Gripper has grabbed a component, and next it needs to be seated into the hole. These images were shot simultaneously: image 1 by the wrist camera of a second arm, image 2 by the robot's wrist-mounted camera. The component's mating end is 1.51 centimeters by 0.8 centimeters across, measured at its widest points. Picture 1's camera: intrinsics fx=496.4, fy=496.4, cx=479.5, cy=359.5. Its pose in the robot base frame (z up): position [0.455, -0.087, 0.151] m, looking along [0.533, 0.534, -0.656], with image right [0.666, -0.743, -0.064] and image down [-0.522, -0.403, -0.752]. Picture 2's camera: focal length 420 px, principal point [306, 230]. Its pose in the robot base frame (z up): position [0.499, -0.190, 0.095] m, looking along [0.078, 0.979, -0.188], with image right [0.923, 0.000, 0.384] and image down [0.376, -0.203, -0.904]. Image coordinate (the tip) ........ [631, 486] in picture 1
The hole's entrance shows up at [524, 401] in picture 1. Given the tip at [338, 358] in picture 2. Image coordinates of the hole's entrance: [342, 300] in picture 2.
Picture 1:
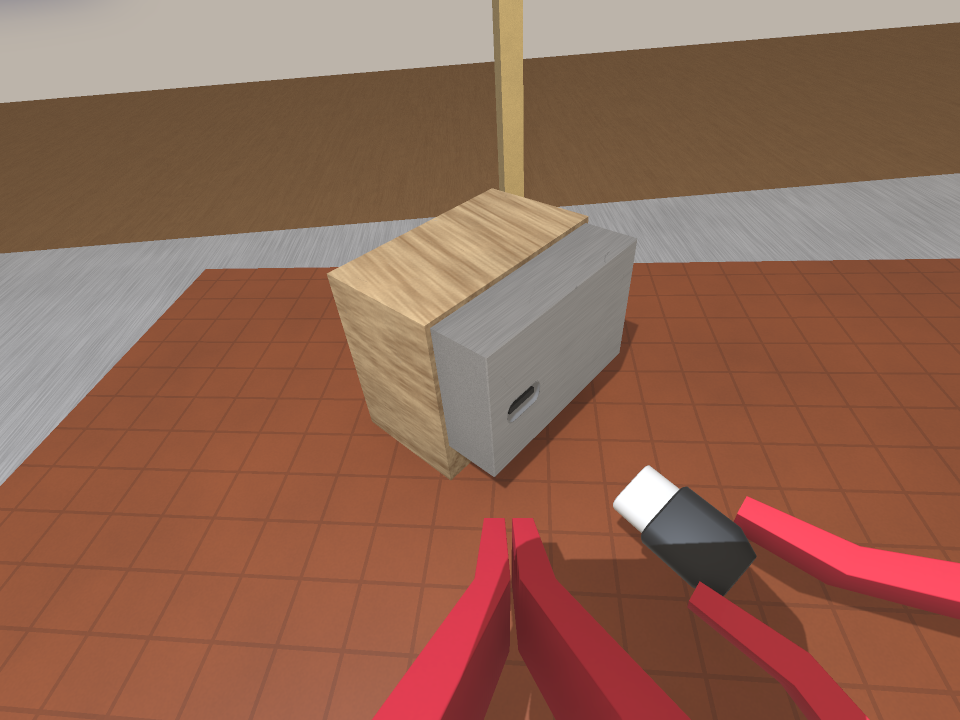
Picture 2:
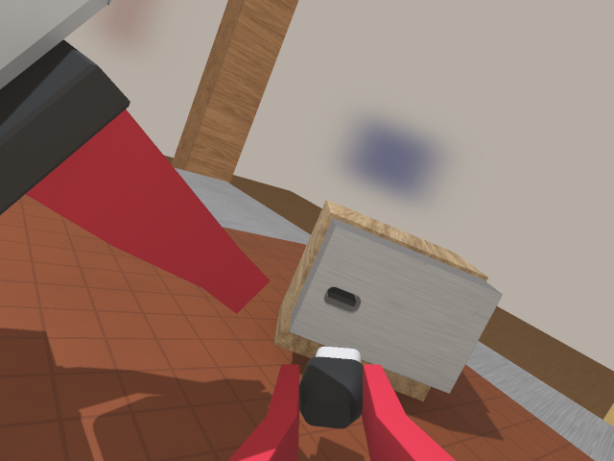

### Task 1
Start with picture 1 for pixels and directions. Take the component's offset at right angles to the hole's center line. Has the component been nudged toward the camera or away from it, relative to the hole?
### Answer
Away from it

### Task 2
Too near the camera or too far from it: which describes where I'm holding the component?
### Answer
Too far from it.

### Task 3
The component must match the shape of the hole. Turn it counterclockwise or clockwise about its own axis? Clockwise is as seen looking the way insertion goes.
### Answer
clockwise

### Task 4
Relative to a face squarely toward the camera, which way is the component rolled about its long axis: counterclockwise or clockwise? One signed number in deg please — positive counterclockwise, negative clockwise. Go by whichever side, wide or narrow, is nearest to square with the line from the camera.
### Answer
-10

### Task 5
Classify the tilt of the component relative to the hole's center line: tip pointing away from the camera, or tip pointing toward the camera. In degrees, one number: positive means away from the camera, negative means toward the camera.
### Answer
4

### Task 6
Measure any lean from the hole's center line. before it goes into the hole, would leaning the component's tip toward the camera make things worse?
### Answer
no

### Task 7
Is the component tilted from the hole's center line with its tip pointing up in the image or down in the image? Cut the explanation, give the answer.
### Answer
up

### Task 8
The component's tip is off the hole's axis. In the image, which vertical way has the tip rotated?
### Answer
Up
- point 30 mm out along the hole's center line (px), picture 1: [610, 450]
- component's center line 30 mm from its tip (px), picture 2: [327, 410]
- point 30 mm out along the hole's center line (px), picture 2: [349, 331]
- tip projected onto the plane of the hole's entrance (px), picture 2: [332, 313]
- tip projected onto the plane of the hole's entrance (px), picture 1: [520, 420]
